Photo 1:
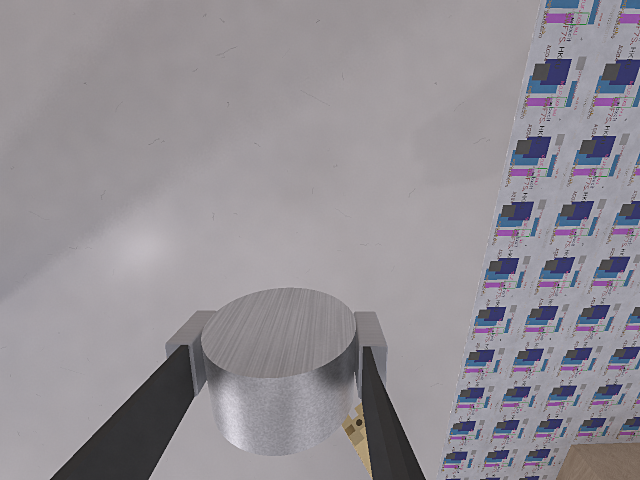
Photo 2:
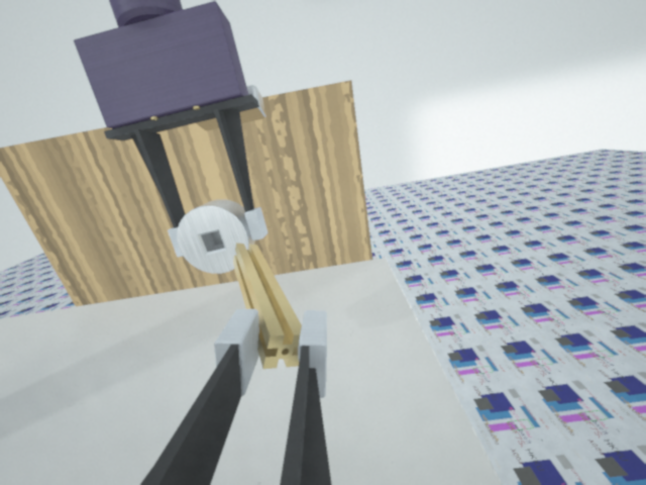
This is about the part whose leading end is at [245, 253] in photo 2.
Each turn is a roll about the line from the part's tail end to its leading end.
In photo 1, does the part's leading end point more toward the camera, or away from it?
toward
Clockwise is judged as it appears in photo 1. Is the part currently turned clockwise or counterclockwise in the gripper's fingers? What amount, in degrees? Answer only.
counterclockwise, 14°
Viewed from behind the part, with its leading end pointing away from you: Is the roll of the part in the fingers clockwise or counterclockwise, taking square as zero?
clockwise
